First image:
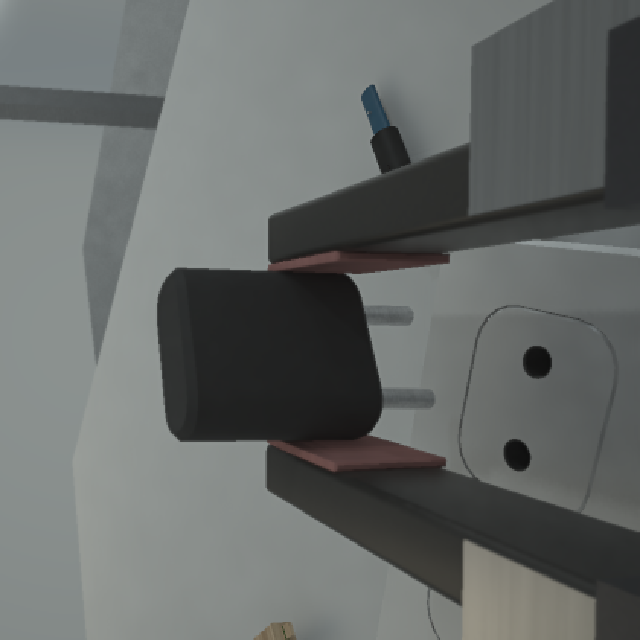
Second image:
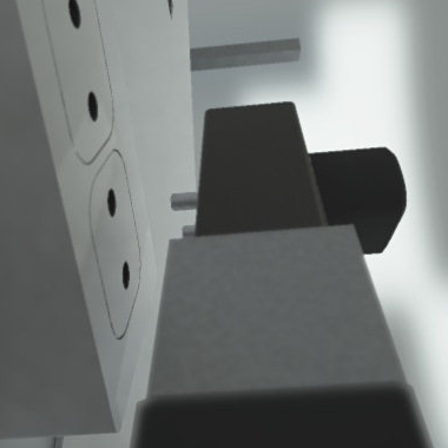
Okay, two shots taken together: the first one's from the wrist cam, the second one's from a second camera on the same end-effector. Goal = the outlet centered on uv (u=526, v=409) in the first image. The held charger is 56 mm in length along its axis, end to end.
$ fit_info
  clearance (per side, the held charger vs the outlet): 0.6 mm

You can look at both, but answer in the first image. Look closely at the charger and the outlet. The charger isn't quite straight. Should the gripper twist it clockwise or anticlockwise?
clockwise
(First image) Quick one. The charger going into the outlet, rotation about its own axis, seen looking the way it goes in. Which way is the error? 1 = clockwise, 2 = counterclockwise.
2
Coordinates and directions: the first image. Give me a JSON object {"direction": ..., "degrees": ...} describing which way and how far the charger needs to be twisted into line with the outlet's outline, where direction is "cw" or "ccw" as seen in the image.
{"direction": "cw", "degrees": 35}
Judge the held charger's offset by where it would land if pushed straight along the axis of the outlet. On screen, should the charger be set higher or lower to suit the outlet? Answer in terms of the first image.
lower
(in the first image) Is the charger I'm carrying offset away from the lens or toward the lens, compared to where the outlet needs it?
It's offset away from the lens.
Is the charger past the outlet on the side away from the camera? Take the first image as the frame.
Yes
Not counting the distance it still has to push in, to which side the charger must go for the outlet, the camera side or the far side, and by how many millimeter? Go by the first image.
To the camera side, 15.5 mm.
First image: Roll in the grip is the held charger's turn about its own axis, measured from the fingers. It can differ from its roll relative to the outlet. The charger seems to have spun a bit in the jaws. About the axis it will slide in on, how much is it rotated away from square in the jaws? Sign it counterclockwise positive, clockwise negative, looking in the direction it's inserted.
23°
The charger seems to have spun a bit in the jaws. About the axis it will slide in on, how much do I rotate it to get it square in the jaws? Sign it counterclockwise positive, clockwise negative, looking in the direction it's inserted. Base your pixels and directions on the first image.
-23°
